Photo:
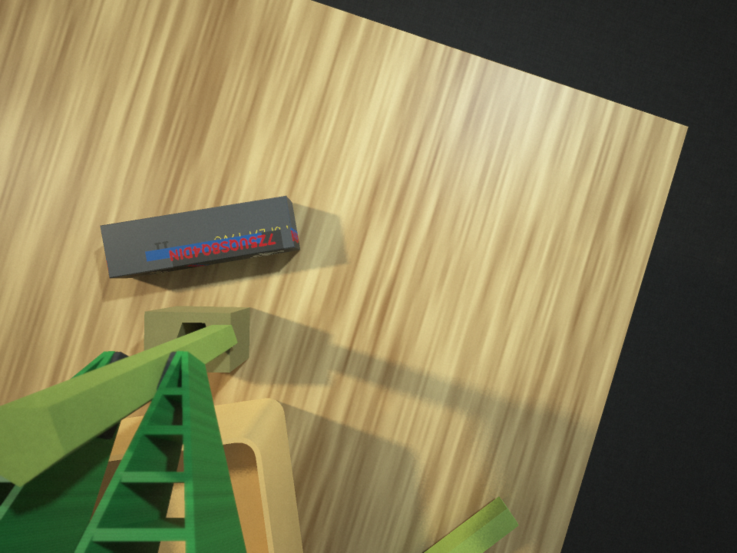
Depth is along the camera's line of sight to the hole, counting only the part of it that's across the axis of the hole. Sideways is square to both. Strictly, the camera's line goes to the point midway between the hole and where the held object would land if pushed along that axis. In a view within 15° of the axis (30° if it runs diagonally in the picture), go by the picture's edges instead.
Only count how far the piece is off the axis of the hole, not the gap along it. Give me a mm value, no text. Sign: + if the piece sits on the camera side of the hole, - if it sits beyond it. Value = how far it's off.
14.2
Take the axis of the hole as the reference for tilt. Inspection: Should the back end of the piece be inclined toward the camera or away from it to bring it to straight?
The back end should be inclined 3° away from the camera.
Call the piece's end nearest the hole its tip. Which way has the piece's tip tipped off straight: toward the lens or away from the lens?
Away from the lens, by 3°.
